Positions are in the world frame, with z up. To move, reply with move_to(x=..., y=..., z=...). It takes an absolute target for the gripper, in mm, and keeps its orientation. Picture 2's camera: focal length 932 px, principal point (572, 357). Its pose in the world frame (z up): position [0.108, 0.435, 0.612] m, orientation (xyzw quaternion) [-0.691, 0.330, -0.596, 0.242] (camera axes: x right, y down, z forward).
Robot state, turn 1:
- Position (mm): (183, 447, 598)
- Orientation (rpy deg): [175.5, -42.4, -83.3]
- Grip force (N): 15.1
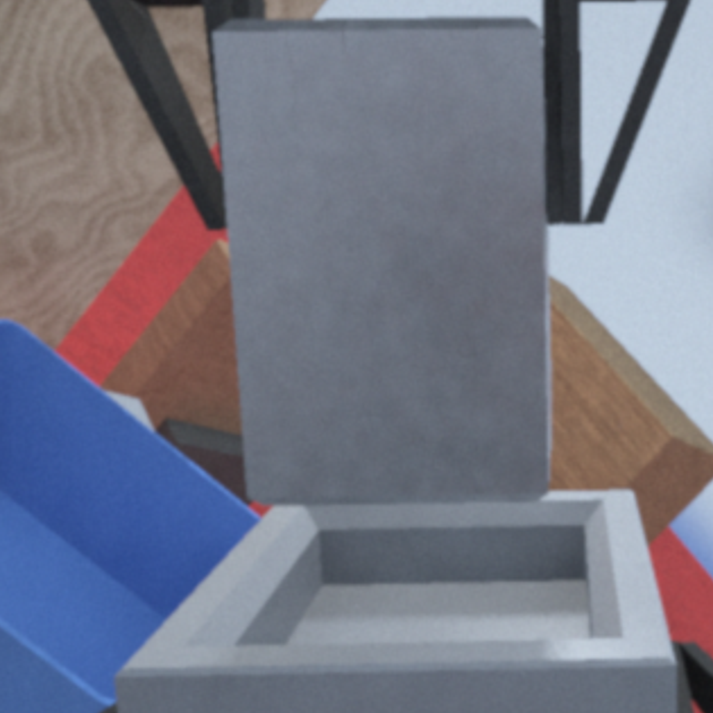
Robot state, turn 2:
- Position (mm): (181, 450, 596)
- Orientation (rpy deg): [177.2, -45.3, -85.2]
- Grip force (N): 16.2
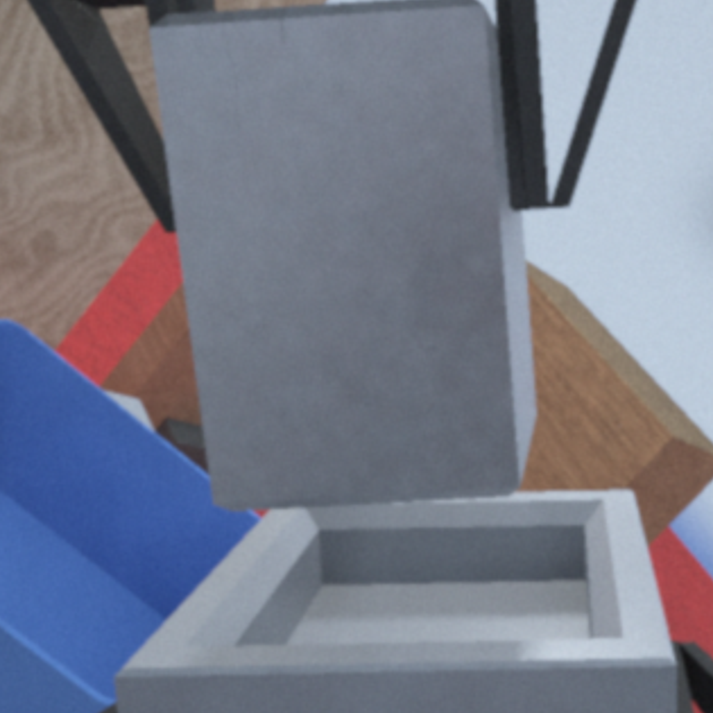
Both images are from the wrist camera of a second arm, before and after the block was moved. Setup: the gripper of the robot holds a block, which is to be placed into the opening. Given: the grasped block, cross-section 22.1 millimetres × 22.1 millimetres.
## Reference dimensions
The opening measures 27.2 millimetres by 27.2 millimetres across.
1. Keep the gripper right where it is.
move_to(x=181, y=450, z=596)
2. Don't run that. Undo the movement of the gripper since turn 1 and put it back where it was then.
move_to(x=183, y=447, z=598)
